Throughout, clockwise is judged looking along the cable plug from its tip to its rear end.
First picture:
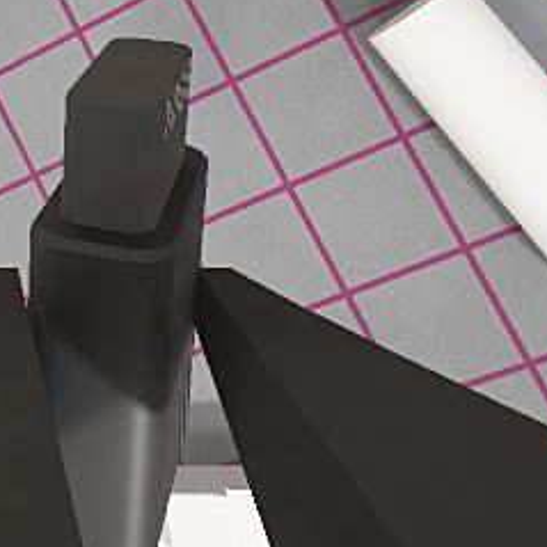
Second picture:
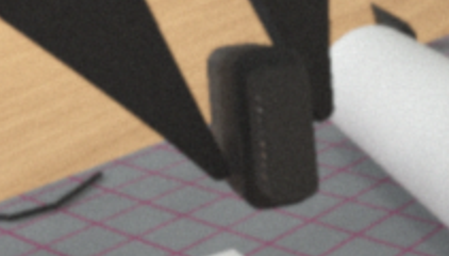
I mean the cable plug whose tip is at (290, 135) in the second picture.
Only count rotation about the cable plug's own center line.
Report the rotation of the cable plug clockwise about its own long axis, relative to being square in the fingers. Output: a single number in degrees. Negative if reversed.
22
